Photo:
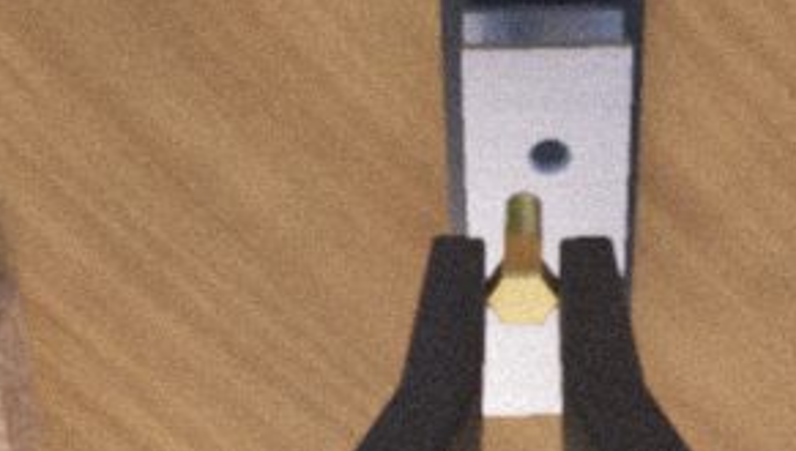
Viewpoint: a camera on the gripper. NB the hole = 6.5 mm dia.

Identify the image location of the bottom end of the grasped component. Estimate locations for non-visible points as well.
(523, 205)
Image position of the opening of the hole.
(549, 157)
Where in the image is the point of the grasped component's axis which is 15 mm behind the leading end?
(523, 262)
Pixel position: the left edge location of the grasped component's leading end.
(504, 206)
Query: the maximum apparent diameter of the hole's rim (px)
37
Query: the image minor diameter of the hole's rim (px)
31
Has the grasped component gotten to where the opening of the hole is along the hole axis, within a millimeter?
no
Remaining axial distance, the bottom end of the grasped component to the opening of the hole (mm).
22 mm
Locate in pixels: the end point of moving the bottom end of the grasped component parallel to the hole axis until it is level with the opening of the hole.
(520, 130)
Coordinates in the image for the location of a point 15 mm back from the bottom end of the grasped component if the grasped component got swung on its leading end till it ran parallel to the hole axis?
(526, 265)
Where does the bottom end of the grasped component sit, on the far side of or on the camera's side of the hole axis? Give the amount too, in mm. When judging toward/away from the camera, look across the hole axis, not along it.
6 mm to the camera's side
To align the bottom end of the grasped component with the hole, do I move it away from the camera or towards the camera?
away
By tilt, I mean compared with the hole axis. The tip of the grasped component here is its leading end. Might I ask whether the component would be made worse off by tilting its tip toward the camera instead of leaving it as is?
No
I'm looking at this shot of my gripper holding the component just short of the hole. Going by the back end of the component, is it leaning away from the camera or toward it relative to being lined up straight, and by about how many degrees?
Toward the camera, 2°
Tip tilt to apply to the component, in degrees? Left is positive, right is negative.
+2°
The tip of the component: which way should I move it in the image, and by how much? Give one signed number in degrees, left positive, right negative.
2°
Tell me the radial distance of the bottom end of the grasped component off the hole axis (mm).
8
